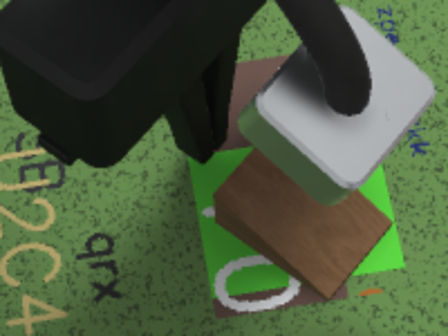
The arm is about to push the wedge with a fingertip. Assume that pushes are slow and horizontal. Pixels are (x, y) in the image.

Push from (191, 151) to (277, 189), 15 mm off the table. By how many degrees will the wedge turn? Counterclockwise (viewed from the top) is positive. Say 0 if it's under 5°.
0
